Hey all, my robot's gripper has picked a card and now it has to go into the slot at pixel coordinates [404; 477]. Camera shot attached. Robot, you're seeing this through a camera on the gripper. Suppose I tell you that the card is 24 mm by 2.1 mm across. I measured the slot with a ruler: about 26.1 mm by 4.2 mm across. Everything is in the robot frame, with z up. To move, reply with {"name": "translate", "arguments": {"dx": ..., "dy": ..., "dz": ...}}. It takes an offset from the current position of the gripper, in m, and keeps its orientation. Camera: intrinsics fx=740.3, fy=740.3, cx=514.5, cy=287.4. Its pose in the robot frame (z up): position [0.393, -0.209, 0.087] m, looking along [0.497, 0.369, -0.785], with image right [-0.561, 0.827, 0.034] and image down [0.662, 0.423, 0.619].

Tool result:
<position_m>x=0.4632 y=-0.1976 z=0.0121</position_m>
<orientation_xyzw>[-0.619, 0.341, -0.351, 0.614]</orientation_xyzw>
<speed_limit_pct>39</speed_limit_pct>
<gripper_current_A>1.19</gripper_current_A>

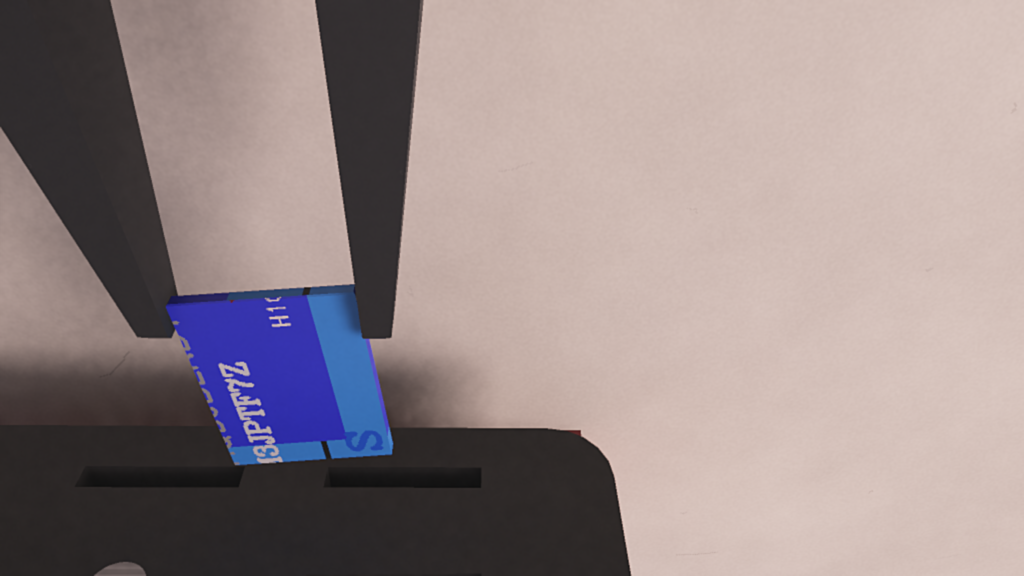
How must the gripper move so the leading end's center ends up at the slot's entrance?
{"name": "translate", "arguments": {"dx": 0.0022, "dy": 0.0165, "dz": -0.0038}}
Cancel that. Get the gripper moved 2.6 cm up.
{"name": "translate", "arguments": {"dx": 0.0000, "dy": 0.0000, "dz": 0.0260}}
